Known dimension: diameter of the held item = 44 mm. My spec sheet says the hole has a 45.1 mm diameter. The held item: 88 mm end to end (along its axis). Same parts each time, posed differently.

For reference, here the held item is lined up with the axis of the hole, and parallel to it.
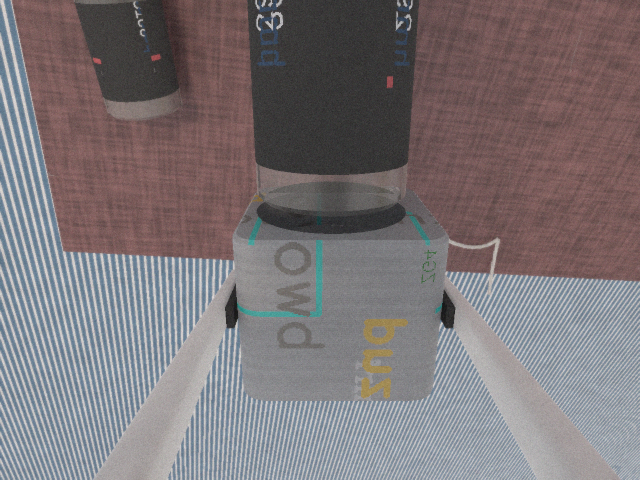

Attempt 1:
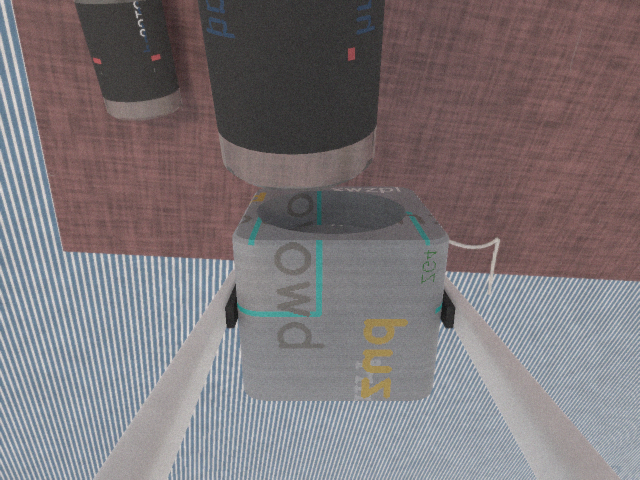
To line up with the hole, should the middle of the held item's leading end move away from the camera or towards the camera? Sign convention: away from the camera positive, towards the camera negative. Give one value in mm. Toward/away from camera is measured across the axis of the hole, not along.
-1
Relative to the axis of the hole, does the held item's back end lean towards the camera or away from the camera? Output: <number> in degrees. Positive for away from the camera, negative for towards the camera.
-16
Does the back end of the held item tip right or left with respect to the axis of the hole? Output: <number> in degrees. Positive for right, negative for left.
-1
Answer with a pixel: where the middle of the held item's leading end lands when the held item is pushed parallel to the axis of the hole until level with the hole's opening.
(299, 208)
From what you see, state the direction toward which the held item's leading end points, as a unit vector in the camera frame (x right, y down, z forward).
[0.01, 0.80, 0.59]

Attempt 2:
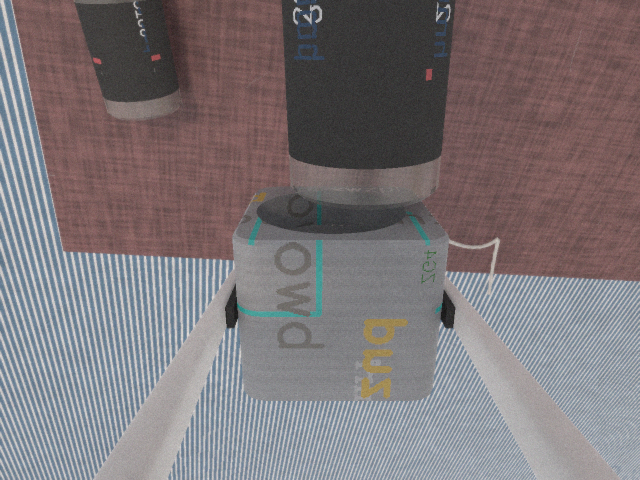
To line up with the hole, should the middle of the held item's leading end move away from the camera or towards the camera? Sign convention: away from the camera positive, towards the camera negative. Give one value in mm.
-2
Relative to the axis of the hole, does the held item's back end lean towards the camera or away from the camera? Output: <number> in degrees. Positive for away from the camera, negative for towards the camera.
-3
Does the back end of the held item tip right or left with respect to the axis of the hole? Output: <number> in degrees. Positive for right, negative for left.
-1
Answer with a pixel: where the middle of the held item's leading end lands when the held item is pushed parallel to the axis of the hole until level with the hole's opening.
(362, 207)
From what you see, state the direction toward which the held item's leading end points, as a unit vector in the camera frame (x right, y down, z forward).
[0.02, 0.91, 0.40]

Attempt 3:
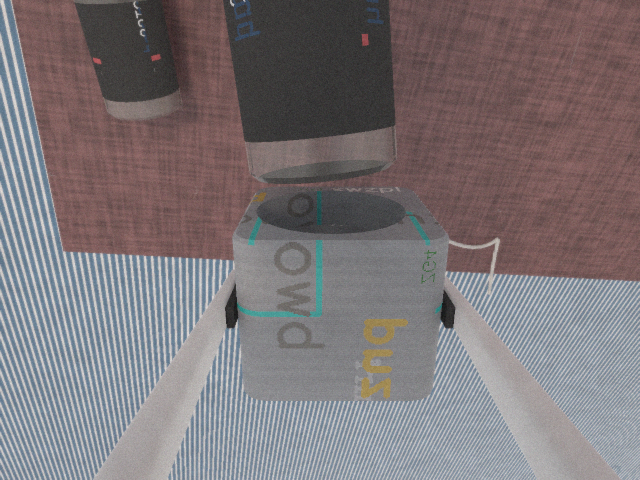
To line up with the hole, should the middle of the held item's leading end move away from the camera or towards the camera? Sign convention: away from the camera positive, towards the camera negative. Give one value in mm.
-3
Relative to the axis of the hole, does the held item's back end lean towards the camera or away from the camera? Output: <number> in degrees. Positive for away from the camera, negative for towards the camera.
+3
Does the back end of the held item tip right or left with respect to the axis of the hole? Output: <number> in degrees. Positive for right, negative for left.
-6
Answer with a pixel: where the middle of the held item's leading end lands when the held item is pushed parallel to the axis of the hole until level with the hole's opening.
(323, 206)
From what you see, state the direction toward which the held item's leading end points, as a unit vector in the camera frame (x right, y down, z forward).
[0.11, 0.95, 0.30]
